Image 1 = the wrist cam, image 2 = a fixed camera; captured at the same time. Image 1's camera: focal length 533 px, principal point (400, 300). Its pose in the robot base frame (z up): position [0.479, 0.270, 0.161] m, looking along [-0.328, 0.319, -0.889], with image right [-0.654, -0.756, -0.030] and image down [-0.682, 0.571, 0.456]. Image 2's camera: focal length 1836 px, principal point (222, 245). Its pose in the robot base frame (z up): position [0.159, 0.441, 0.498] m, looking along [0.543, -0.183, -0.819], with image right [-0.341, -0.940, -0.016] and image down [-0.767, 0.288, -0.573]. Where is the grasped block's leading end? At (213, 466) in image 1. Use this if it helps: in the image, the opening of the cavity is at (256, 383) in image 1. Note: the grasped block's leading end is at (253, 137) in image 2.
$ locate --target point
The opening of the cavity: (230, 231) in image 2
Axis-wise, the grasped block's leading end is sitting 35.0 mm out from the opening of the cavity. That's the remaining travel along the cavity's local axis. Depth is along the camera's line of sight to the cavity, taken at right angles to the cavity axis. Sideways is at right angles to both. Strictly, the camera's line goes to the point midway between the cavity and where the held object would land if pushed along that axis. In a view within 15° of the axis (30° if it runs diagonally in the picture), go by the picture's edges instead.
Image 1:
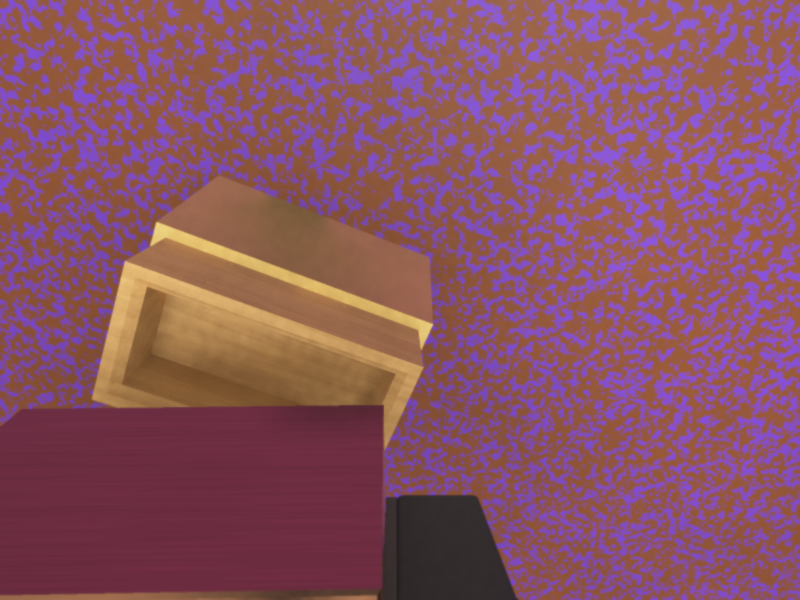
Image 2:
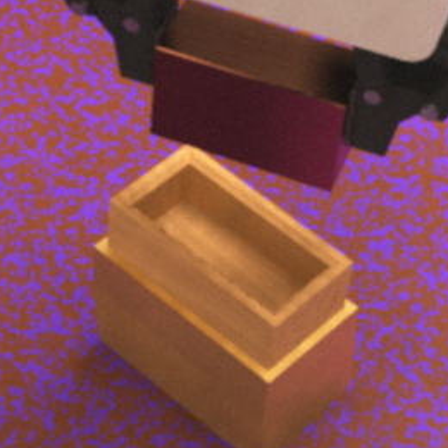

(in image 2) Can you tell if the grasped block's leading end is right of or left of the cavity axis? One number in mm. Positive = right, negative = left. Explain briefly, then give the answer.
Leading end at (253, 137), cavity at (230, 231)
Gap along the axis ≈ 35.0 mm
Pushed straight in, it lands at (242, 221)
Its miss has a component of 10.7 px right
Scale that way ≈ 3.46 px/mm
Offset = 10.7 / 3.46 = 3.1 mm
Answer: +3.1

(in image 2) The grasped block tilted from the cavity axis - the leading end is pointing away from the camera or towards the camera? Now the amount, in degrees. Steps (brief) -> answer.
If it were straight, the grasped block would be seen about 44° from end-on
It's seen about 44° from end-on
Its back end leans 44 - 44 = 0°
Answer: 0°

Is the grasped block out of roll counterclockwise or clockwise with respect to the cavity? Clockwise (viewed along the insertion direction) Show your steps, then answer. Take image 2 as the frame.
Across its leading end, its midline runs from (164, 108) to (343, 166)
Matched to the cavity, that would run from (183, 88) to (325, 189)
So it's rolled about 22° counterclockwise
Answer: Counterclockwise

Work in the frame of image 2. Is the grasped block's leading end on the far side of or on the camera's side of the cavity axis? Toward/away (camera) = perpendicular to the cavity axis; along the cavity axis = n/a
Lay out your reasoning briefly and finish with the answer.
Image 2: leading end at (253, 137), cavity at (230, 231)
Image 1: leading end at (213, 466), cavity at (256, 383)
Let g be the gap along the axis, d the offset away from image 2's camera, and s the offset to the right in image 2
s ≈ 3.1 mm
In image 2 it looks 26.3 mm out along the axis: 0.66 g + 0.75 d = 26.3
In image 1 it looks 14.0 mm out along the axis: 0.52 g - 0.63 d - 0.57 s = 14.0
Solving: g = 35.2 mm, d = 4.1 mm
Answer: Far side

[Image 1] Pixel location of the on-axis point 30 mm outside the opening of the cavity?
(214, 471)

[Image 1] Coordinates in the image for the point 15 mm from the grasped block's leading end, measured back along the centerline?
(177, 541)

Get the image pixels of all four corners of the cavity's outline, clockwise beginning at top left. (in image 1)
(142, 289), (395, 378), (356, 465), (117, 389)

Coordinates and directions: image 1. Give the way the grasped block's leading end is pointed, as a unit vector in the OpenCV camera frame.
[-0.02, -0.34, 0.94]

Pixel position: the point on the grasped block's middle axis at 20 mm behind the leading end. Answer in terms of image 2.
(259, 85)

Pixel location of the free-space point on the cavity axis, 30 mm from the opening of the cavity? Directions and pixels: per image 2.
(239, 159)

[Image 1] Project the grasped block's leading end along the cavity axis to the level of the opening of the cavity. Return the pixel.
(263, 363)
